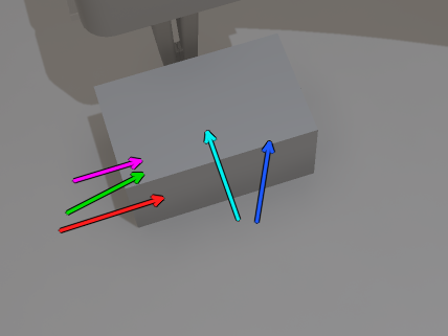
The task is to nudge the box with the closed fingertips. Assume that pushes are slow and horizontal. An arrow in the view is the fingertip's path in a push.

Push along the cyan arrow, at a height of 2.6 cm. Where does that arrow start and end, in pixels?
From (238, 219) to (207, 132)

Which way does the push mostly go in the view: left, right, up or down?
up

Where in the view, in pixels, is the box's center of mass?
(207, 131)

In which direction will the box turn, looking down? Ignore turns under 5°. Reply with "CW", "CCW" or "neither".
neither
